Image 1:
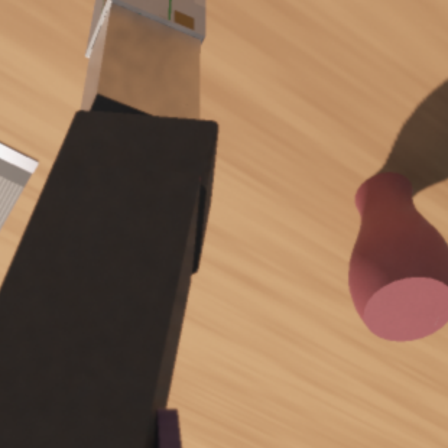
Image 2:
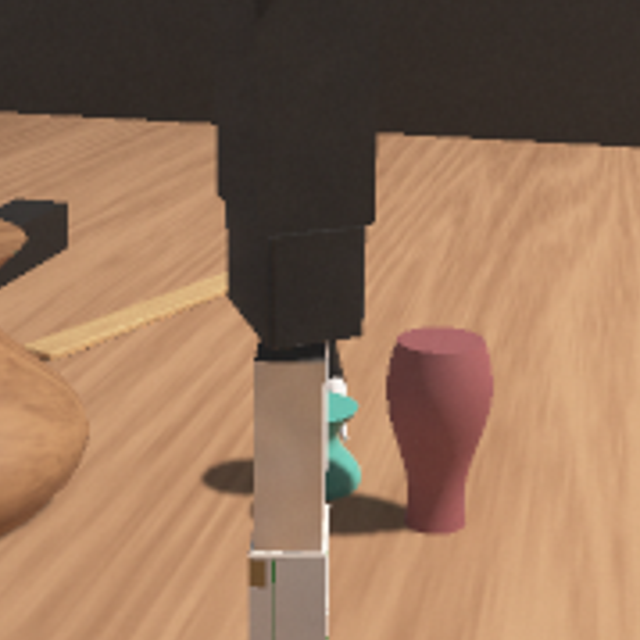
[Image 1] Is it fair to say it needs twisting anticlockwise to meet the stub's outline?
No
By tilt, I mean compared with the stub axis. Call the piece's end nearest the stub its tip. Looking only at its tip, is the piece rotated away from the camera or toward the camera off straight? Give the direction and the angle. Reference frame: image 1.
Away from the camera, 2°
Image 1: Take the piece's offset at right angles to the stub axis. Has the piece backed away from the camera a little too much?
Yes
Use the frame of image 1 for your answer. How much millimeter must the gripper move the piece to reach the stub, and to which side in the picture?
1.9 mm to the left
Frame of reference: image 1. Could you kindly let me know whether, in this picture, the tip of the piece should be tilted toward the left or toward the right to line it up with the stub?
The tip should be tilted toward the left.
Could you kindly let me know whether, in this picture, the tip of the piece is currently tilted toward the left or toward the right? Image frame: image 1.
The tip is tilted toward the right.
